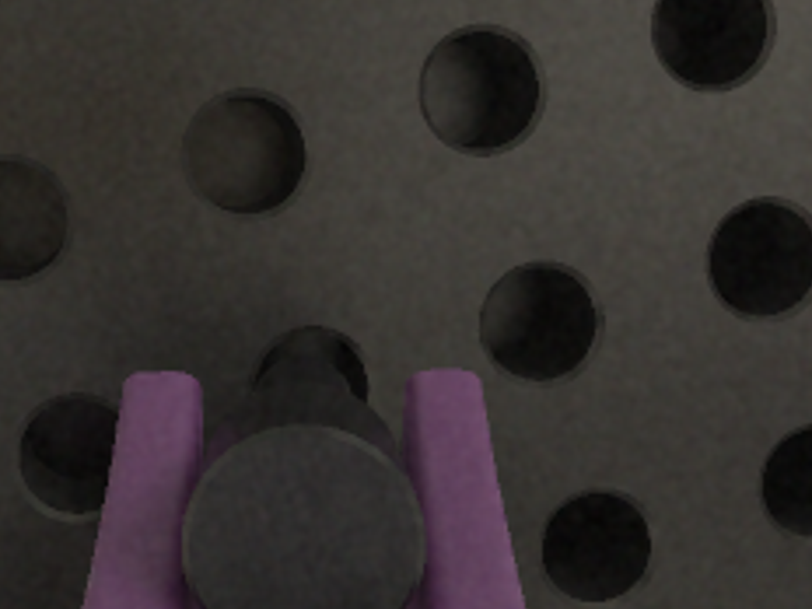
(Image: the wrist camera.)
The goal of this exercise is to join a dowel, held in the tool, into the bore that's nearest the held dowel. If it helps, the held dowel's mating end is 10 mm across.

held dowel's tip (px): [302, 404]
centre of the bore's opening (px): [312, 390]
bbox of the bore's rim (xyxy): [255, 333, 369, 447]
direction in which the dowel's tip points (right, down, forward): [-0.01, -0.11, 0.99]
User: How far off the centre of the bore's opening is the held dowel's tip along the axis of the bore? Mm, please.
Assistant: Hard to tell from nearly end-on: roughly 0 to 14 mm. A look from the side would help.
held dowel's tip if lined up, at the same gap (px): [316, 395]
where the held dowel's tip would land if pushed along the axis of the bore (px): [299, 399]
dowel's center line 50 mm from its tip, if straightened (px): [375, 502]
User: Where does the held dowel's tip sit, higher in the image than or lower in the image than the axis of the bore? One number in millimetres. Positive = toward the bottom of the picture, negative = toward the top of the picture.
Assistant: 0.9
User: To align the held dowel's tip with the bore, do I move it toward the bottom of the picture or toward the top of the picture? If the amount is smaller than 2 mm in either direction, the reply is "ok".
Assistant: ok
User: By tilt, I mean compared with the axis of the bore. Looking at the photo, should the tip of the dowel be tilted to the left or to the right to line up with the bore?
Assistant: To the left.
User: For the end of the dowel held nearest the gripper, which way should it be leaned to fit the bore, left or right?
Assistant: right
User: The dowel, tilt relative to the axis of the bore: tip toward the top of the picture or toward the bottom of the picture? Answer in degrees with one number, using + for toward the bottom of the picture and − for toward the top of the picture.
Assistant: 1
